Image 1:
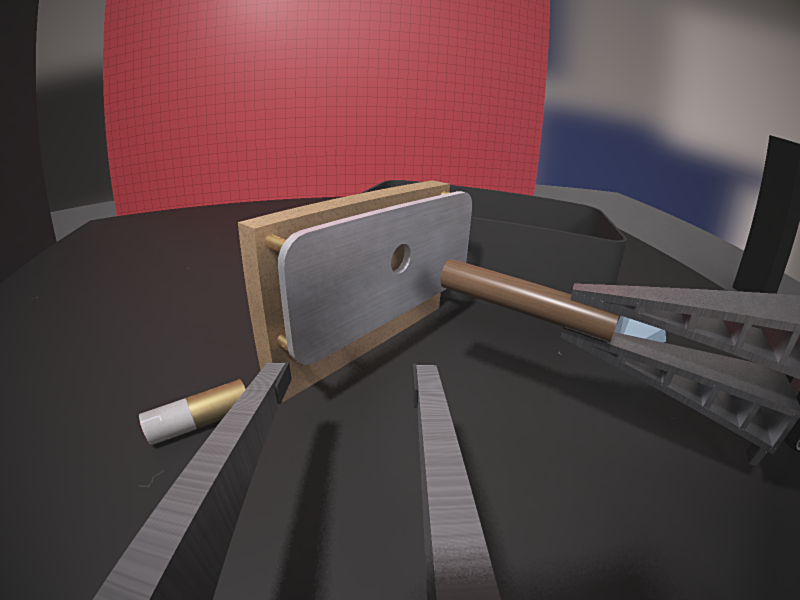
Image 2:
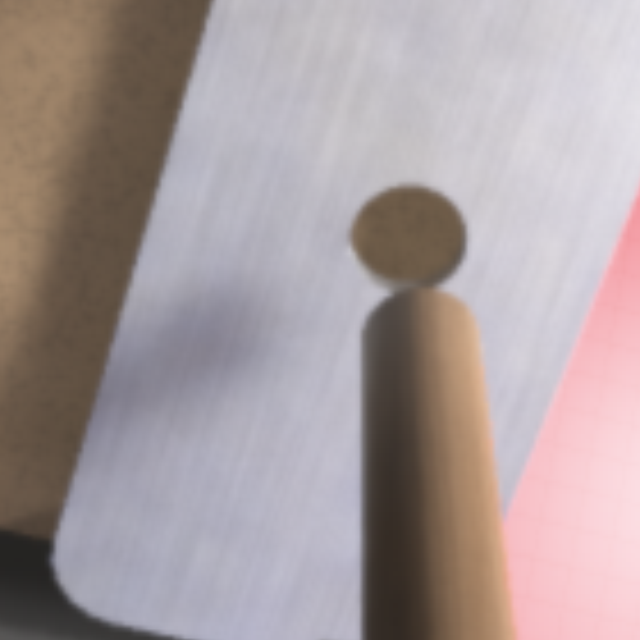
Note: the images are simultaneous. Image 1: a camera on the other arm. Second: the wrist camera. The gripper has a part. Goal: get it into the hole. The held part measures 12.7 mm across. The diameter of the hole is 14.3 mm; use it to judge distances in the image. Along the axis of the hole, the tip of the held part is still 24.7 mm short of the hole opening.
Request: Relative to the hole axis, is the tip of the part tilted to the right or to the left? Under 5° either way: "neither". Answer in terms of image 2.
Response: neither
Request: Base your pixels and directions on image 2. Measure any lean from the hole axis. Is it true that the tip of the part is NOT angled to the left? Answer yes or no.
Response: yes
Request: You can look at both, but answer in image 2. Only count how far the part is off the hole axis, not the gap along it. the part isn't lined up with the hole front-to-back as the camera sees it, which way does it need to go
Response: forward, toward the camera
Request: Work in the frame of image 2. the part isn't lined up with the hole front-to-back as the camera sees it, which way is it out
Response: back, away from the camera
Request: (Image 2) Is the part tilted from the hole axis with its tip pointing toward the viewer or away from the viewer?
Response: Toward
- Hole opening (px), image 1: (401, 258)
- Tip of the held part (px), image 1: (447, 273)
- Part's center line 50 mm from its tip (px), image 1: (561, 308)
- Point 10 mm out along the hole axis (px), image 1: (418, 264)
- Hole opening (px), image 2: (408, 240)
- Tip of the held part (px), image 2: (420, 339)
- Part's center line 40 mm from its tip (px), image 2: (435, 583)
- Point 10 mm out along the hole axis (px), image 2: (413, 274)
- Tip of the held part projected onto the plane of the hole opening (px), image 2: (406, 248)
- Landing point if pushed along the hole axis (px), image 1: (402, 258)
